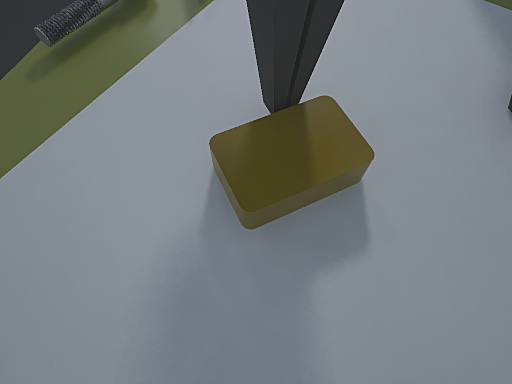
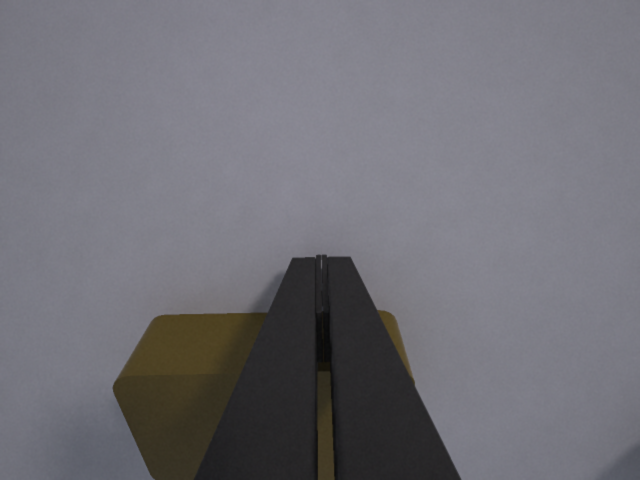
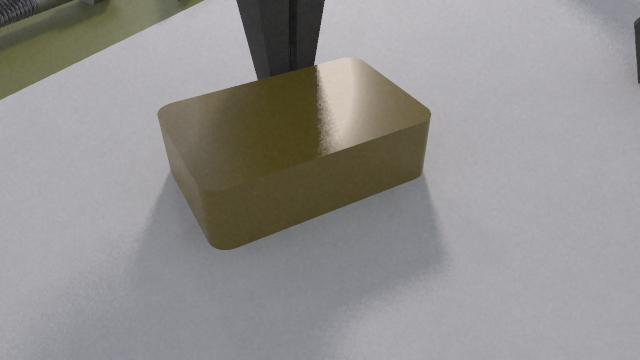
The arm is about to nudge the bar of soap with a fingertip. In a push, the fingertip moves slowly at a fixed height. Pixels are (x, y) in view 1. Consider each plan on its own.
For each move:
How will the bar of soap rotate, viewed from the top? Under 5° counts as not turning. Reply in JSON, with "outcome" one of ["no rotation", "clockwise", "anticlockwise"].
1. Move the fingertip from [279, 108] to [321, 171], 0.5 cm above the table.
{"outcome": "clockwise"}
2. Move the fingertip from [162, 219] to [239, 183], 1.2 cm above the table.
{"outcome": "no rotation"}
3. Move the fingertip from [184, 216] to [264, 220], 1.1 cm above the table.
{"outcome": "anticlockwise"}
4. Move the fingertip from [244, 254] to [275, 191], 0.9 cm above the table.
{"outcome": "clockwise"}
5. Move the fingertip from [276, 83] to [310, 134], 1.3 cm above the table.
{"outcome": "clockwise"}
